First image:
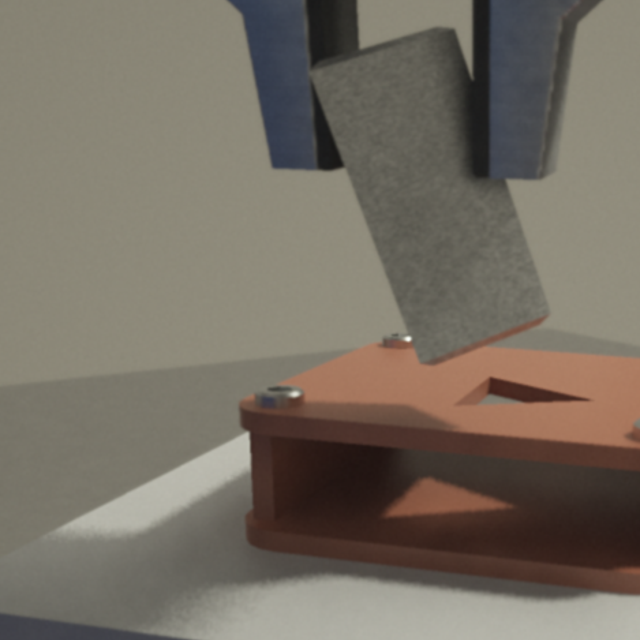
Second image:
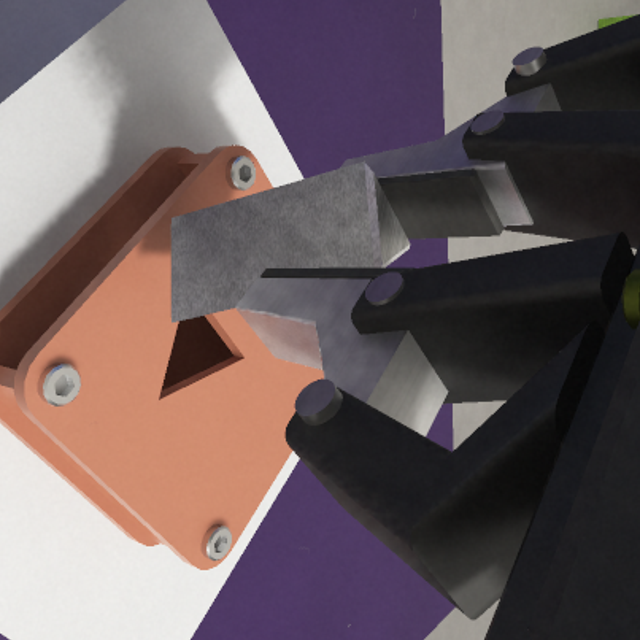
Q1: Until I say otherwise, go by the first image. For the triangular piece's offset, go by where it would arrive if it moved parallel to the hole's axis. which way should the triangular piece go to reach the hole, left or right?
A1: right
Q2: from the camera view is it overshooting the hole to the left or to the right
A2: to the left
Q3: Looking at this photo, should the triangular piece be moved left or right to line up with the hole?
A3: It should be moved right.
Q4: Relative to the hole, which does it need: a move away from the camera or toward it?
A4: away
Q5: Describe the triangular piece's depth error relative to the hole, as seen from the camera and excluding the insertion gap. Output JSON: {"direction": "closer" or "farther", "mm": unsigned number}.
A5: {"direction": "closer", "mm": 17}
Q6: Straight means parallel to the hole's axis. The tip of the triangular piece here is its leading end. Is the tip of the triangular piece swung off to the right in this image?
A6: Yes.
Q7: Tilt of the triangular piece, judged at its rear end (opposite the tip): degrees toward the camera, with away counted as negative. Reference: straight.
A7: -3°
